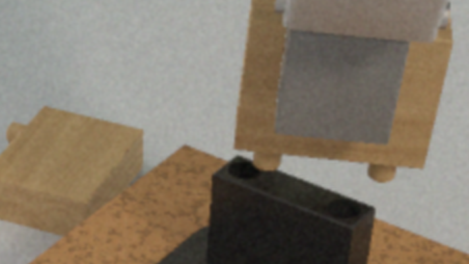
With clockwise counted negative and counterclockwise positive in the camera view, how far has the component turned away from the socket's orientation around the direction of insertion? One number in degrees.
+30.2°
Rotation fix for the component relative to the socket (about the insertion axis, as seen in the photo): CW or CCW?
CW
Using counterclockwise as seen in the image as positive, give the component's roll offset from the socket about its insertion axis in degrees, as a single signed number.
30.2
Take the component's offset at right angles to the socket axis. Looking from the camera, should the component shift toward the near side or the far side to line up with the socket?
Near side
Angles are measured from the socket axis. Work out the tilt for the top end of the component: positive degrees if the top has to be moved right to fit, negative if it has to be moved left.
-2.7°
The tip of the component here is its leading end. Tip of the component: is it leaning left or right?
Left.
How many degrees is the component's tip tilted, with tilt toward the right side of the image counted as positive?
-2.7°
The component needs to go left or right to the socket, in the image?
Left
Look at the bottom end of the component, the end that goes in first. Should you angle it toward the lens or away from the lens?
toward
